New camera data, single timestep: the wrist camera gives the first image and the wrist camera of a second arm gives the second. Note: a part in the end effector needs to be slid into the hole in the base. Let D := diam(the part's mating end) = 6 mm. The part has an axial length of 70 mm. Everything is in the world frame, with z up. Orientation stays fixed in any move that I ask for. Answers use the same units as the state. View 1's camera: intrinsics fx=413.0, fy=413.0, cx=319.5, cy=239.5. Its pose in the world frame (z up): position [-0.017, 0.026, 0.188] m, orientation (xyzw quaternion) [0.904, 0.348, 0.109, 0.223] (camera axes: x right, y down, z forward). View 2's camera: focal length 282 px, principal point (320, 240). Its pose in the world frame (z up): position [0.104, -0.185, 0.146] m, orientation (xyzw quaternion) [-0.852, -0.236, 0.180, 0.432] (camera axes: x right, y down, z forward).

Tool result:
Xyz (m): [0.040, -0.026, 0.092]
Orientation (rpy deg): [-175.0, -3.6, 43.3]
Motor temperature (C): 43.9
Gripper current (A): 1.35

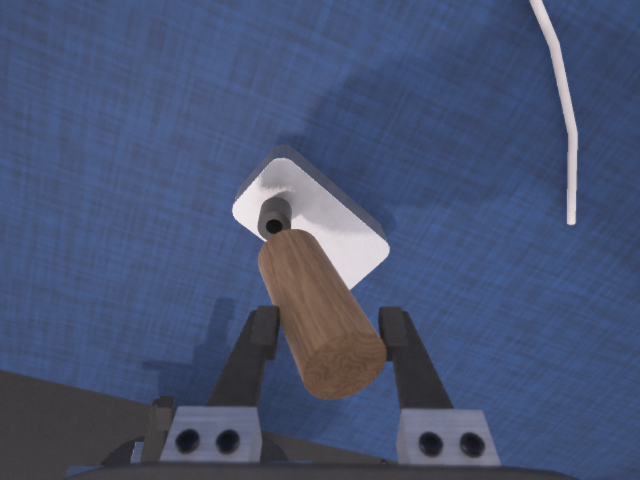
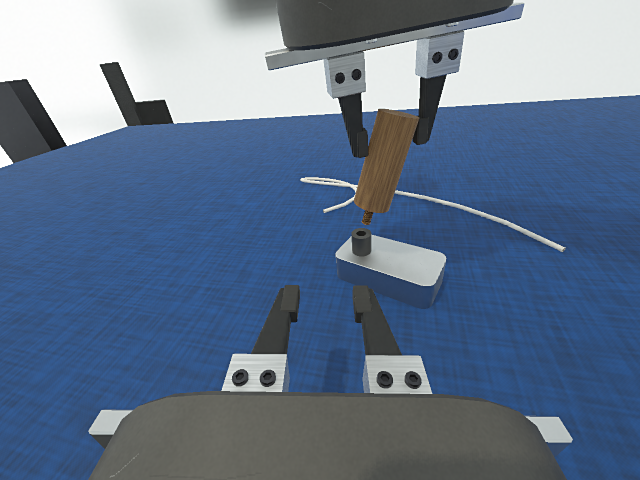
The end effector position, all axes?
[0.040, -0.026, 0.092]
